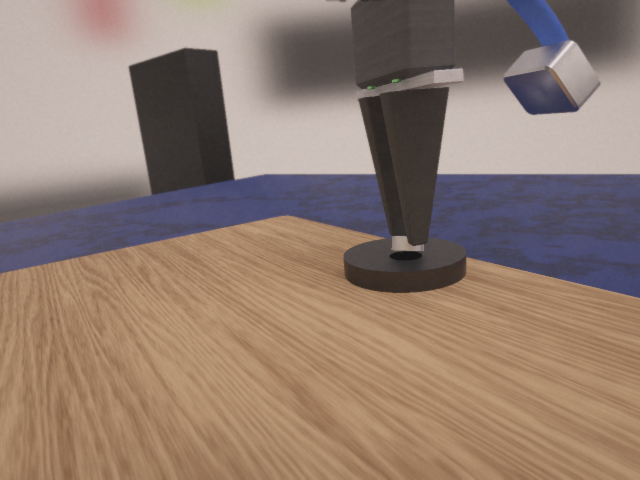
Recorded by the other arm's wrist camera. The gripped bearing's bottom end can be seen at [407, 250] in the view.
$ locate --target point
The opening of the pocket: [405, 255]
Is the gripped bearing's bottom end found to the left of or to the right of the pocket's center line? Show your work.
Lower end at [407, 250], pocket at [405, 255]
Gap along the axis ≈ 2.9 mm
Pushed straight in, it lands at [407, 254]
Its miss has a component of 2.3 px to the right
Scale that way ≈ 1.65 px/mm
Offset = 2.3 / 1.65 = 1.4 mm
Answer: right

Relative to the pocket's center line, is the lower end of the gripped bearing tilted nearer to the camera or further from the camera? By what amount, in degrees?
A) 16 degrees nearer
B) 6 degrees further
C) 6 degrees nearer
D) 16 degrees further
A

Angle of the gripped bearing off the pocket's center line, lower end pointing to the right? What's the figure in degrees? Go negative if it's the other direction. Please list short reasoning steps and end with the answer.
Lower end at [407, 250]
10 mm back along its center line: [408, 234]
If it were straight, that would be at [407, 234]
The difference has a component of 1.1 px to the right
At about 1.66 px/mm, that's 1.1 / 1.66 = 0.7 mm
Its top leans asin(0.7 / 10) = 4° that way, so its lower end points to the left
Answer: -4
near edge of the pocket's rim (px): [405, 260]
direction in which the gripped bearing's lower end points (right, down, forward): [-0.03, 1.00, -0.01]
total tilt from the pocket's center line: 16 degrees
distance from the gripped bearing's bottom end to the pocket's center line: 1.8 mm
